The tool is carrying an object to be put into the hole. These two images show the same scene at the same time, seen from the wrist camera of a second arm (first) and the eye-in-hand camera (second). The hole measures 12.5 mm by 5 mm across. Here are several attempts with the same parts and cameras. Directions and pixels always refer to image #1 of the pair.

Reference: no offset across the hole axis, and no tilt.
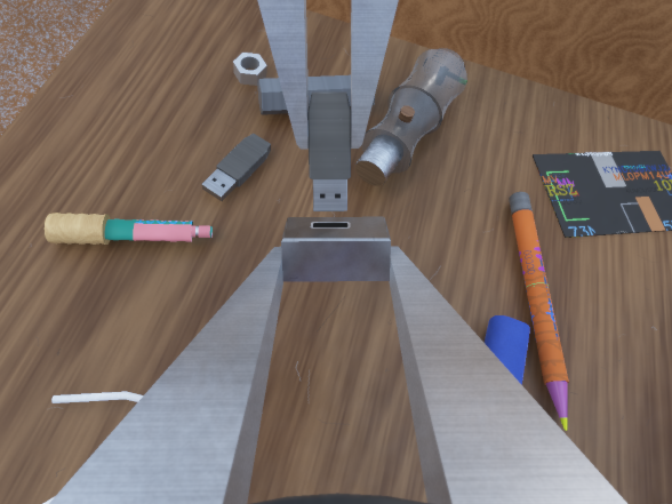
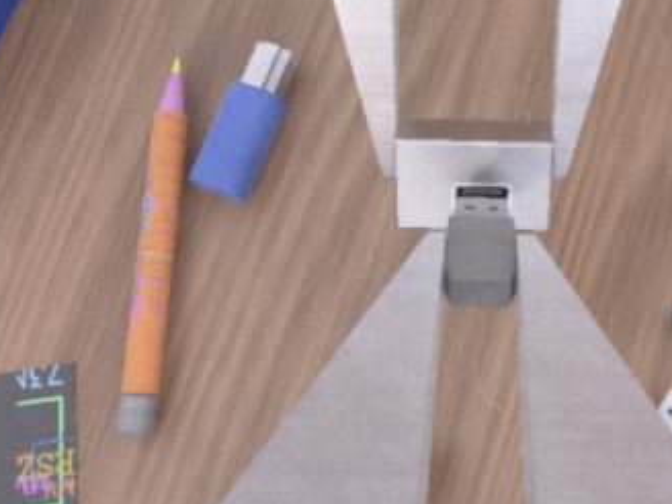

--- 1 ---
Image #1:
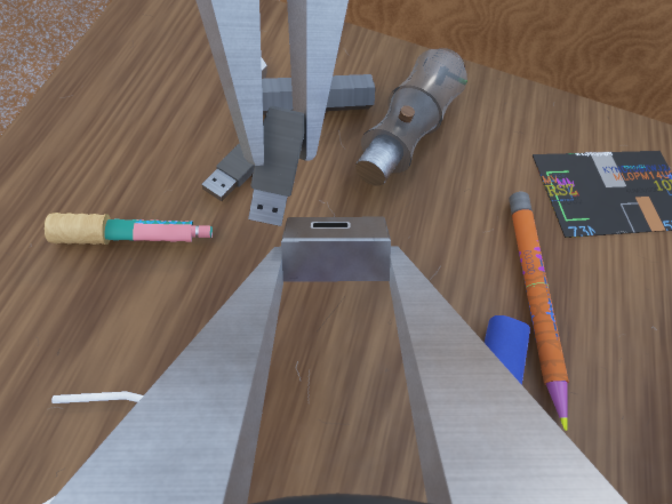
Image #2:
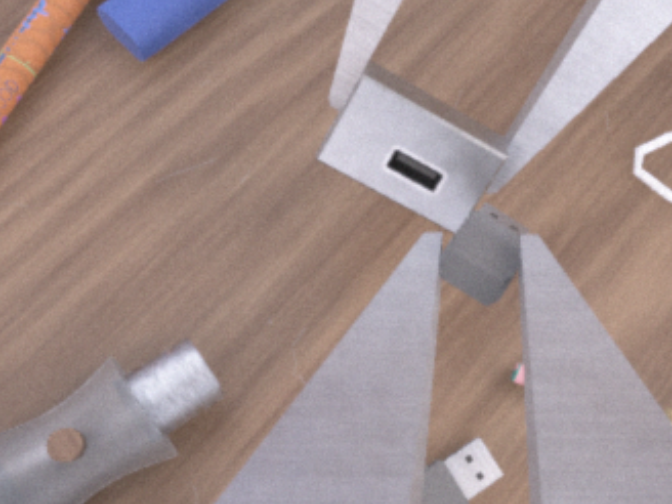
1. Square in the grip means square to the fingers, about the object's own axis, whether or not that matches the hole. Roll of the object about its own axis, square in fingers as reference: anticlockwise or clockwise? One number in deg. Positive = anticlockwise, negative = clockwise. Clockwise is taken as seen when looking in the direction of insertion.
-29

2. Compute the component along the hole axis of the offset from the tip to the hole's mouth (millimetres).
1.5 mm

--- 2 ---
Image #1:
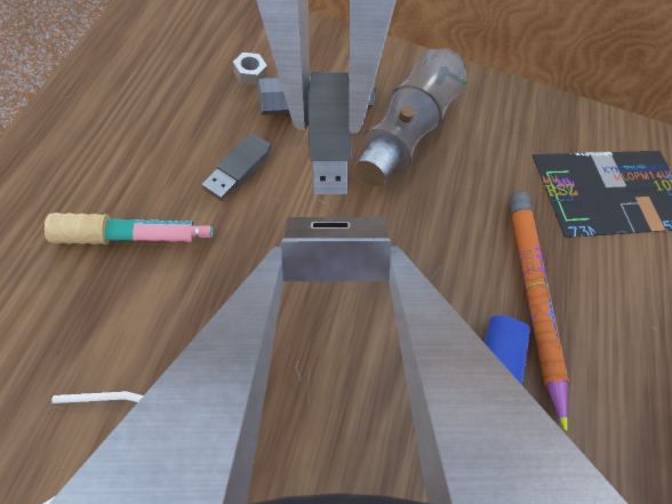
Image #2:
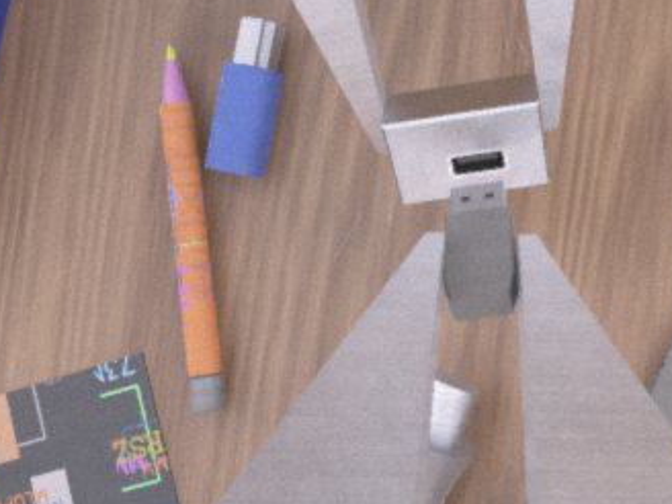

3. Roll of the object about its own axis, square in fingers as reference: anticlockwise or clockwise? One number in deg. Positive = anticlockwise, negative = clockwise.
10

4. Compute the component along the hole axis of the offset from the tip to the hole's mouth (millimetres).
12.3 mm

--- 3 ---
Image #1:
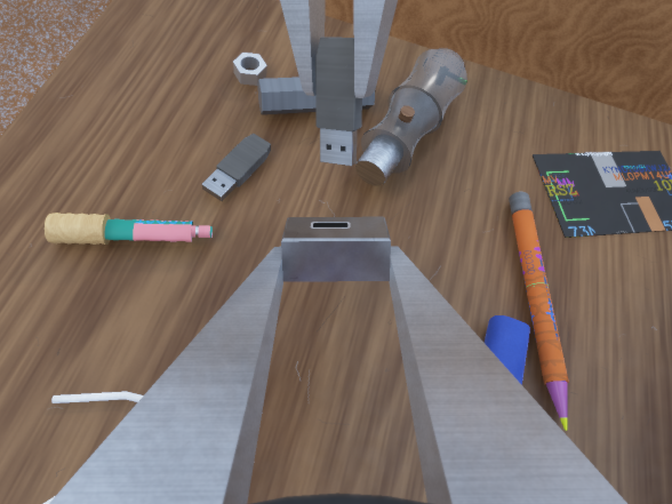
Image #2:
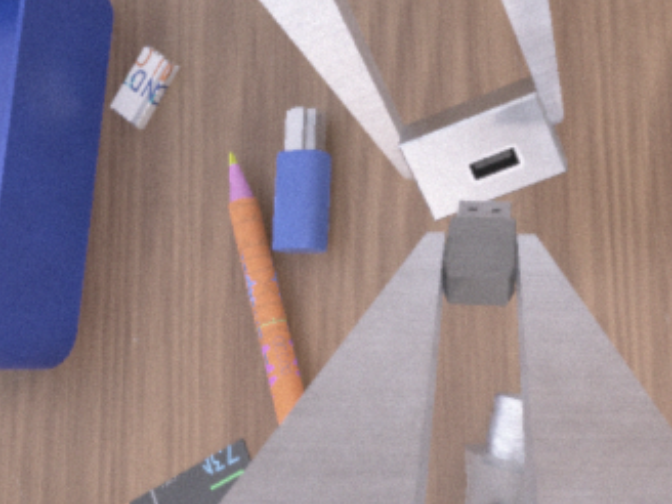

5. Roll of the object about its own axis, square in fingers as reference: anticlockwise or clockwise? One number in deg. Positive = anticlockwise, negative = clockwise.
0

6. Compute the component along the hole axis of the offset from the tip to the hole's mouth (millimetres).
22.7 mm
